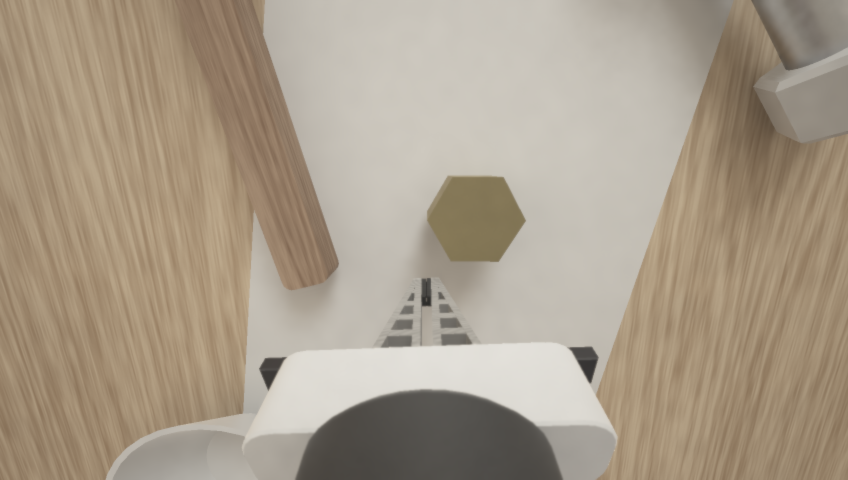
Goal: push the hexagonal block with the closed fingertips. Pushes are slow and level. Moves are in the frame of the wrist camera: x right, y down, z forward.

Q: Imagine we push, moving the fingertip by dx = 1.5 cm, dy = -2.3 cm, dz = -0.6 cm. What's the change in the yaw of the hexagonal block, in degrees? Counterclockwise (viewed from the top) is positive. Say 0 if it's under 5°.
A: 0

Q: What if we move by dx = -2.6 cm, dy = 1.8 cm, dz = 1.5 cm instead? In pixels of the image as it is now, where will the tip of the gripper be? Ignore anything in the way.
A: (381, 310)

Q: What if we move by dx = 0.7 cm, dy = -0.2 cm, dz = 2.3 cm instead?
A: (437, 274)
